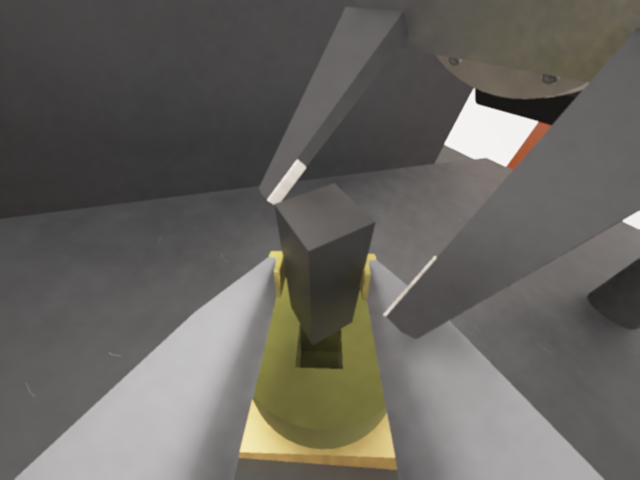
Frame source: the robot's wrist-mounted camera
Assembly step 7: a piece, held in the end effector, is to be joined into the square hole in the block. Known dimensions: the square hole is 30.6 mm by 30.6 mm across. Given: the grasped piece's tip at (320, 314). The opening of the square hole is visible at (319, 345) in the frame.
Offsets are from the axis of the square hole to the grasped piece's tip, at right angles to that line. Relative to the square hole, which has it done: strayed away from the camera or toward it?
away

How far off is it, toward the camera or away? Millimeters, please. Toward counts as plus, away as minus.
-6.5 mm

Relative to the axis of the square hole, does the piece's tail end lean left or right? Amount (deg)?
0°

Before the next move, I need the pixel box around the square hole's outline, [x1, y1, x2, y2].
[295, 324, 342, 369]

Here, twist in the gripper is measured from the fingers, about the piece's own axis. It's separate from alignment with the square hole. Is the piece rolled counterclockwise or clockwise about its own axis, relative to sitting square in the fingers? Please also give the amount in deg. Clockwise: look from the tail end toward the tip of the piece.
counterclockwise, 32°

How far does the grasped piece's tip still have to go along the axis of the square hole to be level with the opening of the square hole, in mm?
26.8 mm

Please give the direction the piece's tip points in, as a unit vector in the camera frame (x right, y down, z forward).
[-0.01, 0.68, 0.73]

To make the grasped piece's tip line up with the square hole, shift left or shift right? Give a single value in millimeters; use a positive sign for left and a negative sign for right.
0.4

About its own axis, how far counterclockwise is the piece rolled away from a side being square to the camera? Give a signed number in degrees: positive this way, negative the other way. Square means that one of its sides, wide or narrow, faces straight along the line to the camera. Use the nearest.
32

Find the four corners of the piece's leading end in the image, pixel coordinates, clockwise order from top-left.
(291, 307), (328, 288), (352, 322), (312, 345)

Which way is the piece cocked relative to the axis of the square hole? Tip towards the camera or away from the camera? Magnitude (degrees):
away, 8°

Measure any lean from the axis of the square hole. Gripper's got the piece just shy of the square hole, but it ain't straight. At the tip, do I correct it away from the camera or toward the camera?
Toward

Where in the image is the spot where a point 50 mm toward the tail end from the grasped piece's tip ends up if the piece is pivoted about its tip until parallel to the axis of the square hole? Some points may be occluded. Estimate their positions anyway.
(322, 257)

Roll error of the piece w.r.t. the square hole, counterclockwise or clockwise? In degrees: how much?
counterclockwise, 32°

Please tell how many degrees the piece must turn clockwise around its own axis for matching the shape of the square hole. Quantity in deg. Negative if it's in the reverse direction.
32

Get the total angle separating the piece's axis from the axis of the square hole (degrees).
8°
